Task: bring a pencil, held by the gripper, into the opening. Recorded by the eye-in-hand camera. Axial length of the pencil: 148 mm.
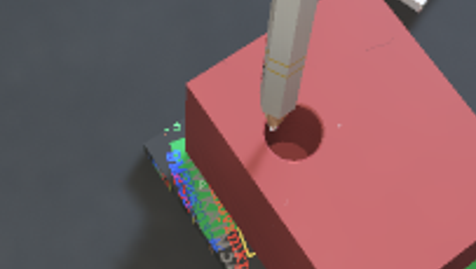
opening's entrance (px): (293, 131)
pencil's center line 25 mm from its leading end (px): (278, 95)
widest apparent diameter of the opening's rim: 58 px
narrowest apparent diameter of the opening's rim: 56 px
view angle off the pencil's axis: 19 degrees
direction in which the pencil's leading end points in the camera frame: [-0.12, 0.51, 0.85]
